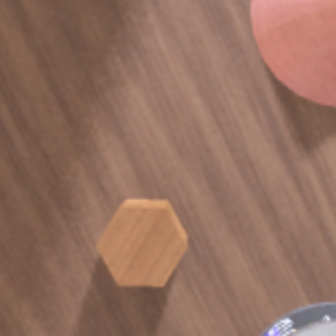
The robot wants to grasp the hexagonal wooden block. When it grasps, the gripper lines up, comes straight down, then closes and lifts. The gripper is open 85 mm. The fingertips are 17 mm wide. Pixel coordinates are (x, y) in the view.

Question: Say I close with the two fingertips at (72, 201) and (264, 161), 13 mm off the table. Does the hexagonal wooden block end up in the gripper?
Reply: No
